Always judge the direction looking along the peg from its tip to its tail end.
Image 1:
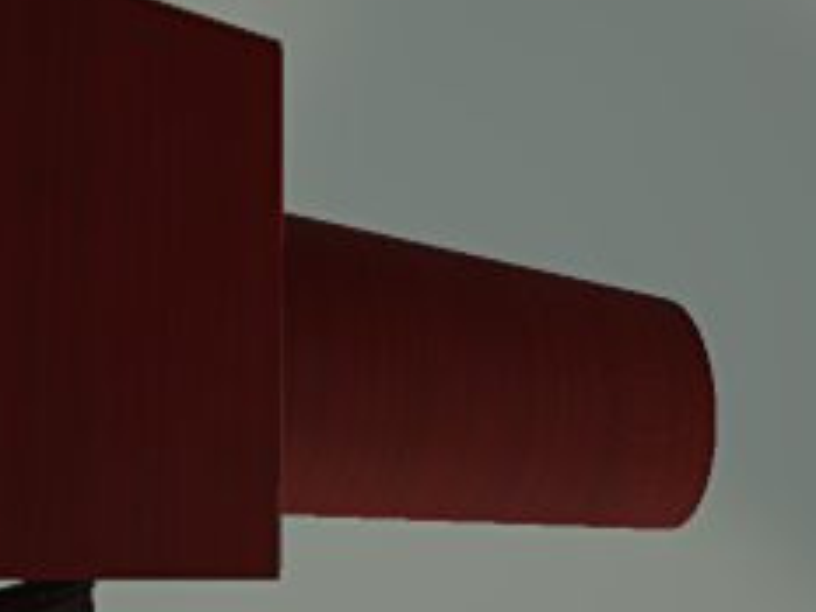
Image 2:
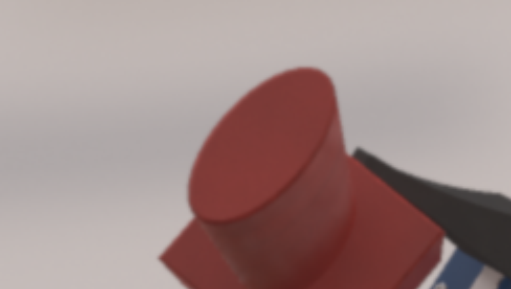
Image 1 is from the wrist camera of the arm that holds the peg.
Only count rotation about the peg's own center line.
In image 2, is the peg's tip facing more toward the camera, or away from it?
Toward

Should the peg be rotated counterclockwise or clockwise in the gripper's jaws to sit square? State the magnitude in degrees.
Counterclockwise, 7°
